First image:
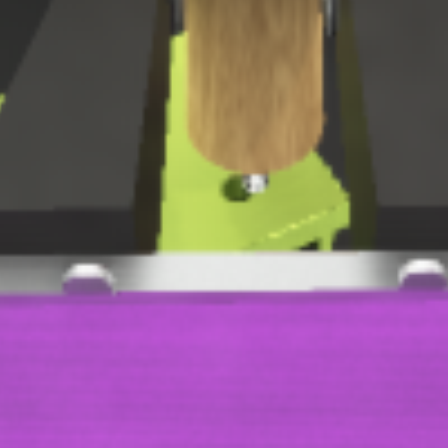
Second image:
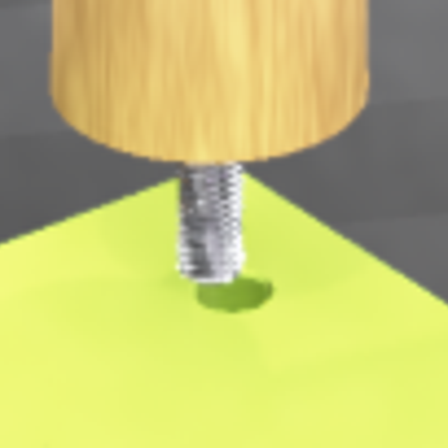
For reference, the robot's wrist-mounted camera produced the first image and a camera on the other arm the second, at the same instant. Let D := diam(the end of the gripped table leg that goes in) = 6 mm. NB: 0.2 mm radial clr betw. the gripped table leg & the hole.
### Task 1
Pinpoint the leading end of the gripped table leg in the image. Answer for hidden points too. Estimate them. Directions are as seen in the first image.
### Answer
(255, 182)
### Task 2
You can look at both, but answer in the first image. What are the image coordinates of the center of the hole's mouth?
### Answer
(237, 188)
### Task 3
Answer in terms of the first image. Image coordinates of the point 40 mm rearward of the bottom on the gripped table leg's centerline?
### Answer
(254, 43)
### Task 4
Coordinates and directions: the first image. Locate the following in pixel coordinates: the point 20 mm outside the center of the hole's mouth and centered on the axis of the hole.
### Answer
(236, 122)
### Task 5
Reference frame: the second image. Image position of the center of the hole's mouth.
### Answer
(232, 289)
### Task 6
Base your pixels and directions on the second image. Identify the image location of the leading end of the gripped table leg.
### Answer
(210, 268)
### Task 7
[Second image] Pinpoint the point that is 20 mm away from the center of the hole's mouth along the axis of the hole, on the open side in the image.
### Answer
(232, 95)
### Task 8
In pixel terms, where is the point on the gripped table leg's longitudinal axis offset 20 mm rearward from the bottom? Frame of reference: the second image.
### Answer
(209, 76)
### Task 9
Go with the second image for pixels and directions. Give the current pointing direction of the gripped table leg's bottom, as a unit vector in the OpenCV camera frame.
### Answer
[-0.01, 0.85, 0.52]
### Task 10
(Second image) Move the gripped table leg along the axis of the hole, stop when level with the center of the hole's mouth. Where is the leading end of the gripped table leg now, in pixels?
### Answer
(210, 270)
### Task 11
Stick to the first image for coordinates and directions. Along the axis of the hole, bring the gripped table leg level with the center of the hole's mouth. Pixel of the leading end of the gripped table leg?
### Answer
(255, 182)
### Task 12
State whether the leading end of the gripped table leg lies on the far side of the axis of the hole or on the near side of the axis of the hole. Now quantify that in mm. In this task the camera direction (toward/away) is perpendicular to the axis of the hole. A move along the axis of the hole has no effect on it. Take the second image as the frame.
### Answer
Far side, 3.3 mm
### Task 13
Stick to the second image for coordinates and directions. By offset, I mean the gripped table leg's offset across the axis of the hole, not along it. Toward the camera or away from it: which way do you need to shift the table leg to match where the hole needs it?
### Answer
Toward
